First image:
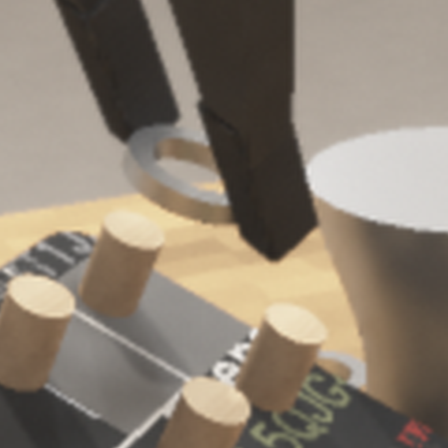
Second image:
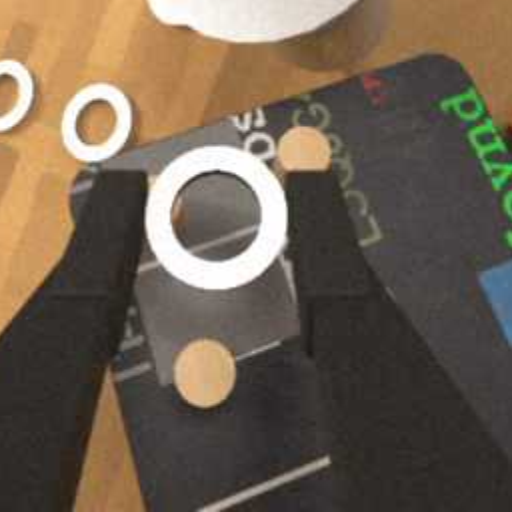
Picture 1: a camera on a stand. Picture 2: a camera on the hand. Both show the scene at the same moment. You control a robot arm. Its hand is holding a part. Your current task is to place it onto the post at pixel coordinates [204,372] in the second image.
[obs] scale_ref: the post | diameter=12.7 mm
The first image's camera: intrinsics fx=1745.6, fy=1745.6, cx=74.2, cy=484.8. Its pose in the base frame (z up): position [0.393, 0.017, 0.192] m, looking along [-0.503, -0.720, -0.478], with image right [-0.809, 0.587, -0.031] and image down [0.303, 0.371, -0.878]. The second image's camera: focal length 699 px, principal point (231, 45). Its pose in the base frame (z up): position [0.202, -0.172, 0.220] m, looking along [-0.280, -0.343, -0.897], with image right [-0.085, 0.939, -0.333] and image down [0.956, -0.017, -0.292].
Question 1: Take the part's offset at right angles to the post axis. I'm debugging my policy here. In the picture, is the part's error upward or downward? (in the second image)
Upward

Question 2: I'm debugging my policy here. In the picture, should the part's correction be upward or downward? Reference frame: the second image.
Downward
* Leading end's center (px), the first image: (191, 185)
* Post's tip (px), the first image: (42, 295)
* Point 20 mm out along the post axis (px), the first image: (74, 204)
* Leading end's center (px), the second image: (216, 219)
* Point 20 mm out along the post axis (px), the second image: (203, 371)
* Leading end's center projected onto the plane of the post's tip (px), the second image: (216, 238)
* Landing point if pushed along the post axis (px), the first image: (153, 278)

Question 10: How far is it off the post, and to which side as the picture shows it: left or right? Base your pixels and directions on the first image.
18 mm to the right

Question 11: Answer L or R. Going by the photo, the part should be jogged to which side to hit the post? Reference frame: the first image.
L
